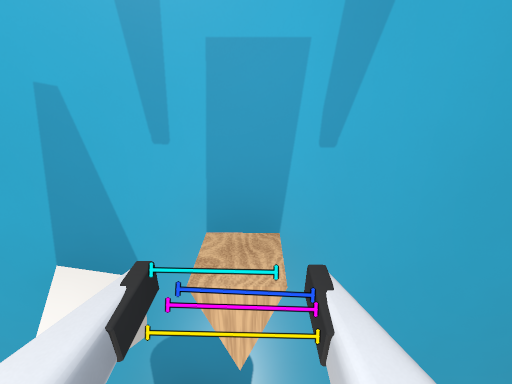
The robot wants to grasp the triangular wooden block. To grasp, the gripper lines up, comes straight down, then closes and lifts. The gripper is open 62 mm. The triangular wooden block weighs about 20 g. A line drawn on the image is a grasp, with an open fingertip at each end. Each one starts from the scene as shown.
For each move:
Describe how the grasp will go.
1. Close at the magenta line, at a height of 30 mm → It's held firmly, and lifts cleanly.
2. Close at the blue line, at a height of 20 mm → It's held firmly, and lifts cleanly.
